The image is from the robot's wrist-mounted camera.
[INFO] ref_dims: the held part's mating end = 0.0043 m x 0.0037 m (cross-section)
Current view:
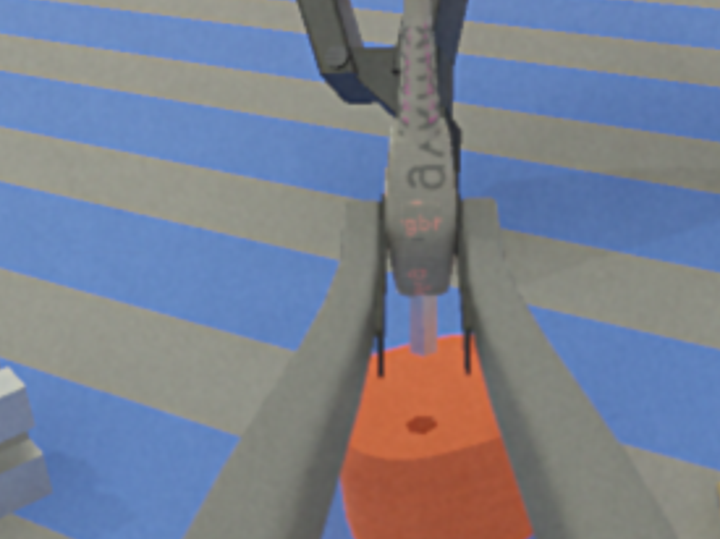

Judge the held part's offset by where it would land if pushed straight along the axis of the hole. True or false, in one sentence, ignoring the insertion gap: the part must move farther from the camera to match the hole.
False, it must not move farther from the camera.
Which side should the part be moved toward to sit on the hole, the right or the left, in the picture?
left
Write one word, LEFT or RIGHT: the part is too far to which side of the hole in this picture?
RIGHT
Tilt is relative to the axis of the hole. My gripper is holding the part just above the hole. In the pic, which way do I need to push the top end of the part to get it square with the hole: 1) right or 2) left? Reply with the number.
2
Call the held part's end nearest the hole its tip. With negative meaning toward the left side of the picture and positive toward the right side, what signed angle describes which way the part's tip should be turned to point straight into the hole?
+5.4°
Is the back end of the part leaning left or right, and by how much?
Right, 5.4°
